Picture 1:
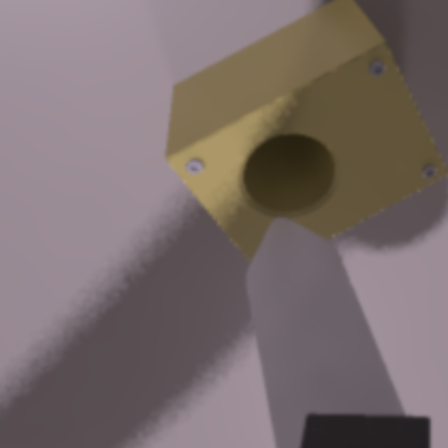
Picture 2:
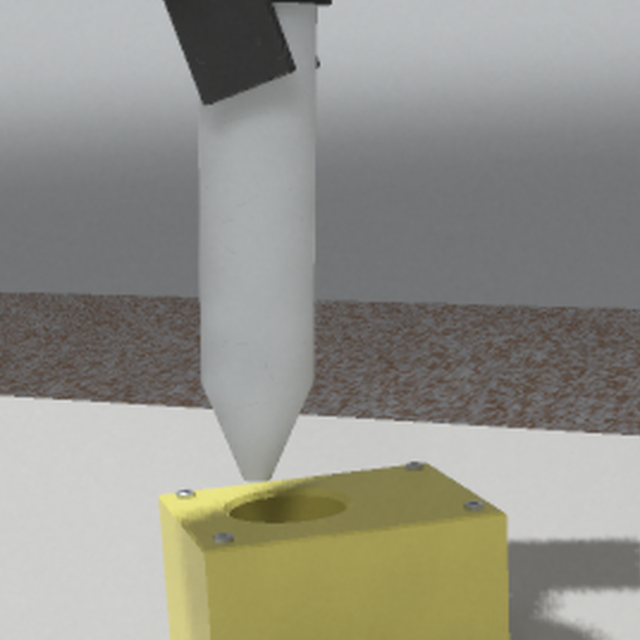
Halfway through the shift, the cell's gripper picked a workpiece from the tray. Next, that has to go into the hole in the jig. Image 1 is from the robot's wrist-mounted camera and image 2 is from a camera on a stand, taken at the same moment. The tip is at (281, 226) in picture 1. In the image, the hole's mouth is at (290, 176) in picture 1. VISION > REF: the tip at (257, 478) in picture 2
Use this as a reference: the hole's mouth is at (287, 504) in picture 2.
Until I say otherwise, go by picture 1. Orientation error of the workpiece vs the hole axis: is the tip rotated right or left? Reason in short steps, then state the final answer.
Tip at (281, 226)
50 mm back along its center line: (319, 355)
If it were straight, that would be at (306, 362)
The difference has a component of 14.5 px right
At about 4.8 px/mm, that's 14.5 / 4.8 = 3.0 mm
Its rear end leans asin(3.0 / 50) = 3° that way, so its tip points left
=> Left
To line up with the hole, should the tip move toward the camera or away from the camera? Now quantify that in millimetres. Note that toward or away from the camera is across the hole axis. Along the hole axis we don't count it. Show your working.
Picture 1: tip at (281, 226), hole at (290, 176)
Picture 2: tip at (257, 478), hole at (287, 504)
Let g be the gap along the axis, d the offset away from picture 1's camera, and s the offset to the right in picture 1
s ≈ -5.5 mm
In picture 1 it looks 13.1 mm out along the axis: 0.53 g + 0.85 d + 0.02 s = 13.1
In picture 2 it looks 6.1 mm out along the axis: 0.96 g - 0.26 d - 0.02 s = 6.1
Solving: g = 8.9 mm, d = 10.0 mm
=> Toward, 10.0 mm
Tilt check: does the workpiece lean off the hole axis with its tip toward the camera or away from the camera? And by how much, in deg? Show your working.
If it were straight, the workpiece would be seen about 36° from end-on
It's seen about 35° from end-on
Its rear end leans 36 - 35 = 1° toward the camera, so its tip points away from the camera
=> Away, 1 degree
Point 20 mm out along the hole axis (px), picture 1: (299, 215)
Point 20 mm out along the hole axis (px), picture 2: (282, 418)
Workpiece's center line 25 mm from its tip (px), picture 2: (257, 366)
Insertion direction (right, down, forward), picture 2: [0.05, 0.96, 0.28]
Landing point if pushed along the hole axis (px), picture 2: (259, 517)
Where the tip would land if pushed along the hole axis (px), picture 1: (277, 208)
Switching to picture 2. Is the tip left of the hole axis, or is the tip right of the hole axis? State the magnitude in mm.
Left, 6.5 mm
